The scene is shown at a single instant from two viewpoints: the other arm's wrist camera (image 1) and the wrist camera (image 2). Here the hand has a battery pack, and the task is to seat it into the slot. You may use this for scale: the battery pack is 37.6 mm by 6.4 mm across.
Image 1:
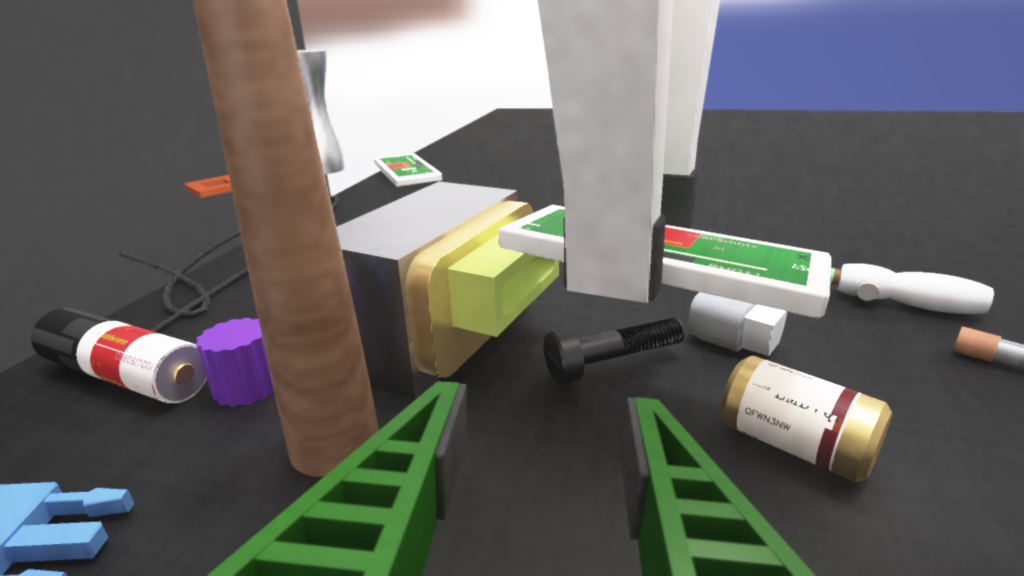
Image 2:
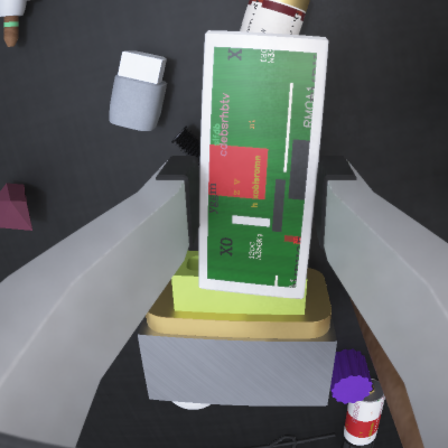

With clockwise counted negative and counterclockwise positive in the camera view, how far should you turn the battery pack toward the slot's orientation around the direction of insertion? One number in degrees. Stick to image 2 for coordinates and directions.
+5.3°

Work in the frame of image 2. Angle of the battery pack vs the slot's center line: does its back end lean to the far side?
Yes

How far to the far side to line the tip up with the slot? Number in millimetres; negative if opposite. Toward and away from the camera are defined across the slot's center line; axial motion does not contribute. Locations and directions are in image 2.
21.2

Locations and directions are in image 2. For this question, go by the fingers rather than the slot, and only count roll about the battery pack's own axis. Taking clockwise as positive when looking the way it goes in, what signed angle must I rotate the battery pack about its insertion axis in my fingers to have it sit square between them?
-5.2°

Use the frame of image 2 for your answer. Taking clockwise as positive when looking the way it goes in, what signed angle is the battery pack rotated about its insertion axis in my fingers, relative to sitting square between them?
5.2°
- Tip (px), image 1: (525, 224)
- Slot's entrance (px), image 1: (530, 276)
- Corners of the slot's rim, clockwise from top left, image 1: (501, 285), (554, 239), (554, 269), (502, 318)
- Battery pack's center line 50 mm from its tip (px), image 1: (678, 254)
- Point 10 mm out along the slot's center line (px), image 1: (557, 281)
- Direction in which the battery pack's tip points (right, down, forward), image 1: [-0.87, -0.22, 0.43]
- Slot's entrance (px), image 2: (240, 264)
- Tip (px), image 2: (251, 291)
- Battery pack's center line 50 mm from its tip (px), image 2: (259, 155)
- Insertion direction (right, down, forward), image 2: [-0.02, 0.95, 0.32]
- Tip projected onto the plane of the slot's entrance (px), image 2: (251, 293)
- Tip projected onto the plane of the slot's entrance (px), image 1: (523, 224)
